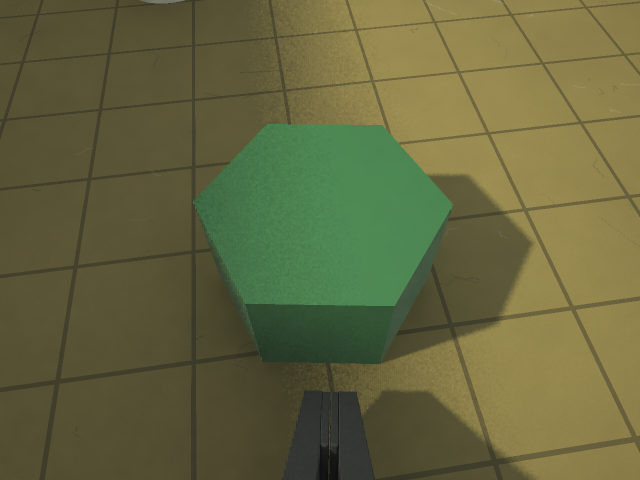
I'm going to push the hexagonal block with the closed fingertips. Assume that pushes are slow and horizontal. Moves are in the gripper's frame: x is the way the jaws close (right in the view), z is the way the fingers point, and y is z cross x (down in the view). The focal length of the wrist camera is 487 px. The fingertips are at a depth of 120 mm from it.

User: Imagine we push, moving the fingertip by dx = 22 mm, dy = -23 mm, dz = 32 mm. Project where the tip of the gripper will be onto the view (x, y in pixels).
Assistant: [408, 290]

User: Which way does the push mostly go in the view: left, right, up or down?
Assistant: up

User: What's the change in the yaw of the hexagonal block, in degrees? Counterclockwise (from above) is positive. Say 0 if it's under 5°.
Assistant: 30
